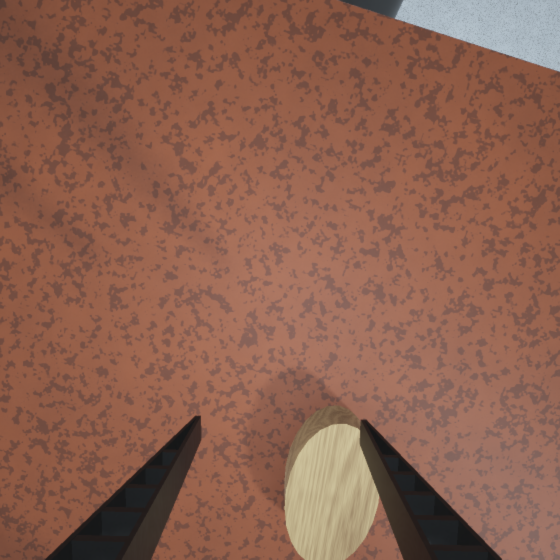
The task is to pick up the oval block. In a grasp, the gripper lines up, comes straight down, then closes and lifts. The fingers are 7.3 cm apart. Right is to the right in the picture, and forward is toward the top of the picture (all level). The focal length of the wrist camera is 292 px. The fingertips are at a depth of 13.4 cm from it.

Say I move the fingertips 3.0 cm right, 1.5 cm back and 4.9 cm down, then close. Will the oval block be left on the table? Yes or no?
Yes
